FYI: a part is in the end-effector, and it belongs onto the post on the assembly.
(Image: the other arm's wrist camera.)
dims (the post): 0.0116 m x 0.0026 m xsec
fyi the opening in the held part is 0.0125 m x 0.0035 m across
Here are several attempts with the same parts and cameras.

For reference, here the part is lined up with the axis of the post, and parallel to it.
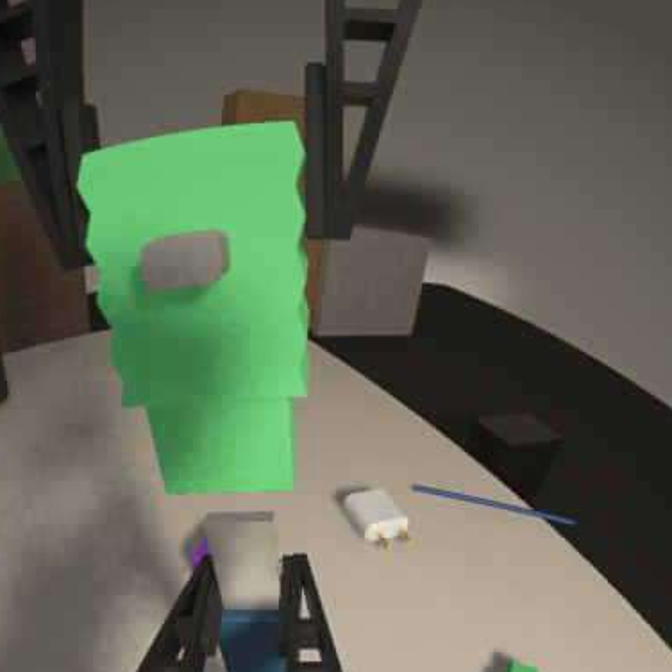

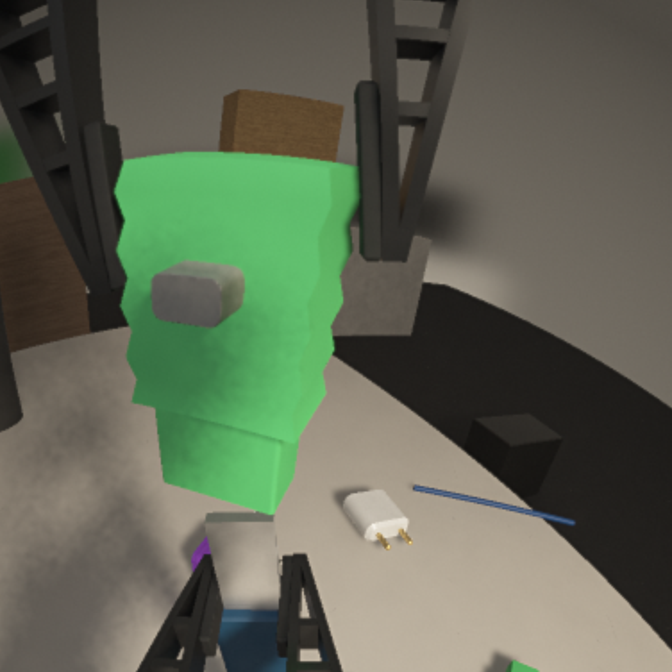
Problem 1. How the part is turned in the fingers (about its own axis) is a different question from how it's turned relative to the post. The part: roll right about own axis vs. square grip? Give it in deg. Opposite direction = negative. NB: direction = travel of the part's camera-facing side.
-17
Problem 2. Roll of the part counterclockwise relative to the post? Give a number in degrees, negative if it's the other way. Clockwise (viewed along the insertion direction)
-17

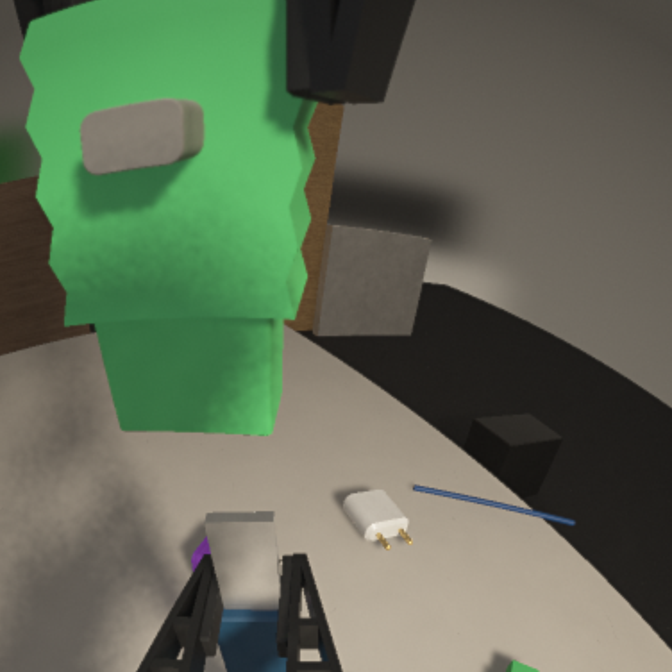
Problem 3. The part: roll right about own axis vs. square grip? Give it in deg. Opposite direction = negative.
29
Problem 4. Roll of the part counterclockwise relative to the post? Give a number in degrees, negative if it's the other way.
-3

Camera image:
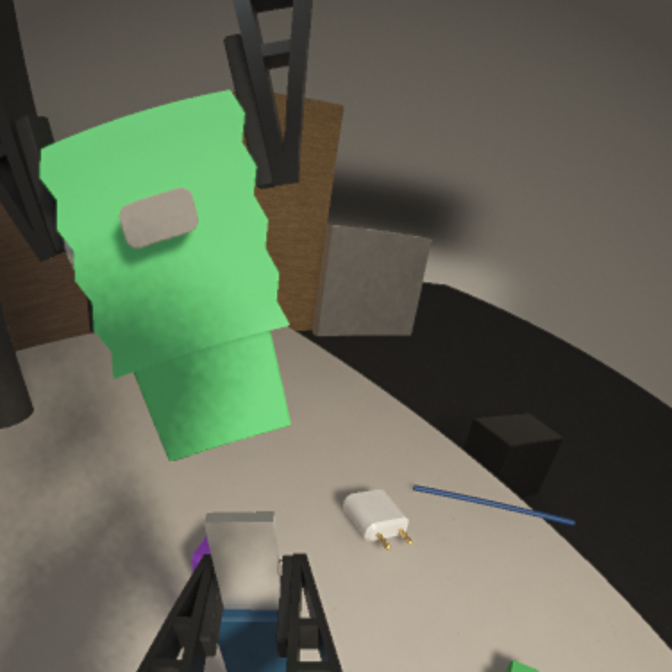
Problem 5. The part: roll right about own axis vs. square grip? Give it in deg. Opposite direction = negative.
15
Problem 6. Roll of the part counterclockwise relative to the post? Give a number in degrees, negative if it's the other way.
15

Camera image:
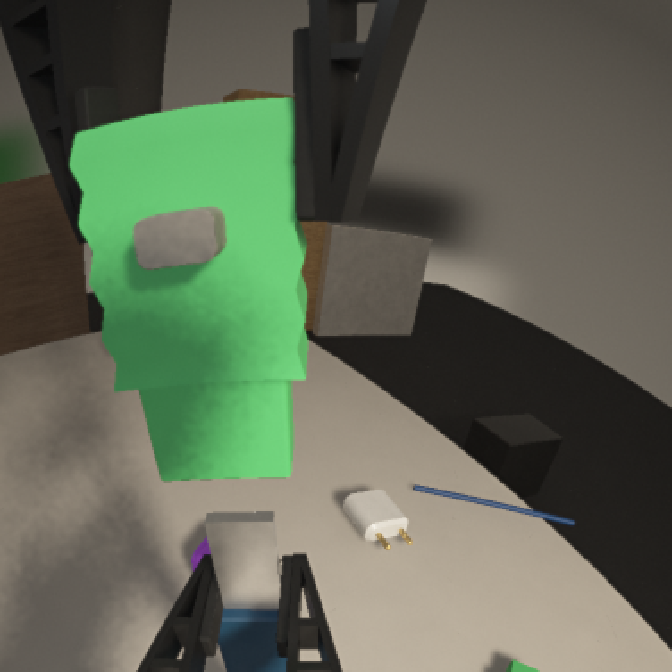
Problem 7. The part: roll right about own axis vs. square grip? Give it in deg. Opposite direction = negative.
21
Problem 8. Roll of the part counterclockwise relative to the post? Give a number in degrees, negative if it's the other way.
0

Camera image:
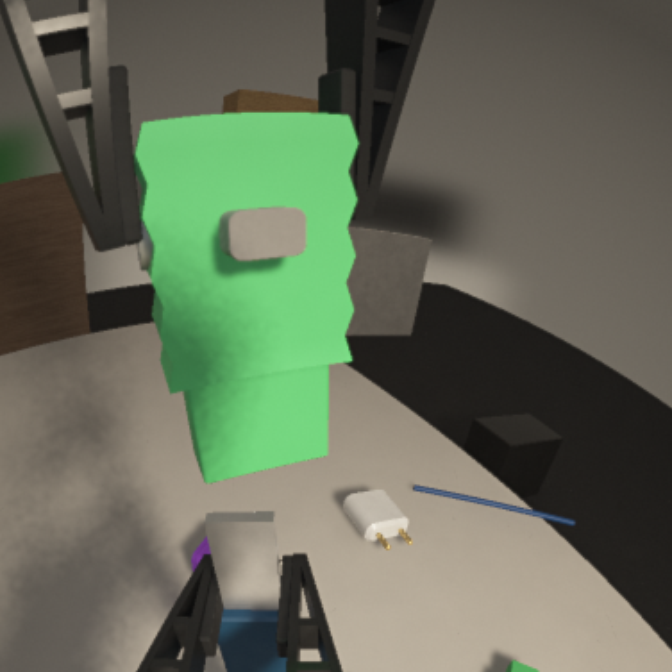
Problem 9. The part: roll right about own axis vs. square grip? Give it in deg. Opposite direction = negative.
-9
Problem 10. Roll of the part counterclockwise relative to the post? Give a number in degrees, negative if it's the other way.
22

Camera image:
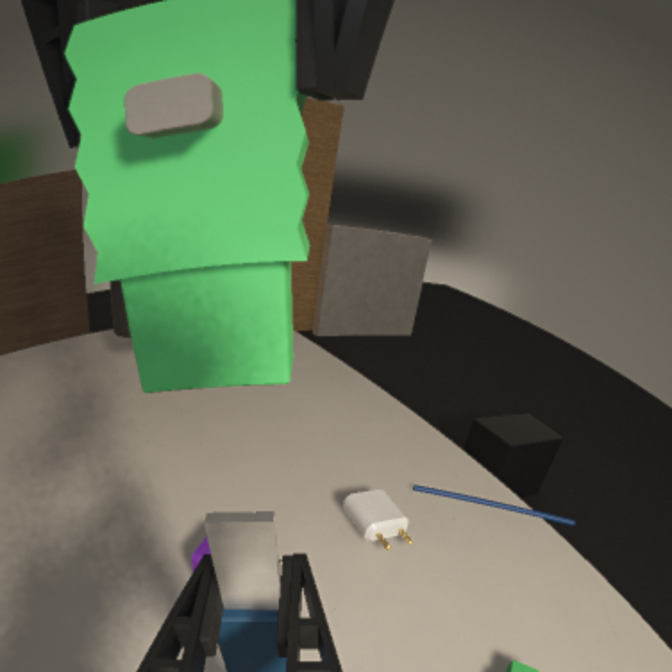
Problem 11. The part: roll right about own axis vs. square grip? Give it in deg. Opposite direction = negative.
22
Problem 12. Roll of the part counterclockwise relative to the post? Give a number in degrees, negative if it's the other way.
0

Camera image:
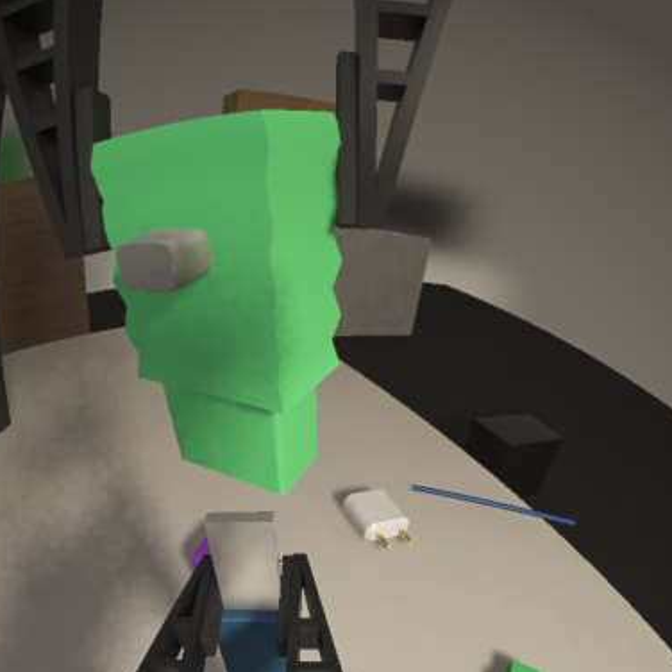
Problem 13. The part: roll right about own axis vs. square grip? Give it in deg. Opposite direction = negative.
-29
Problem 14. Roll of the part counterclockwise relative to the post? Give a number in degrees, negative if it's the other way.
-29
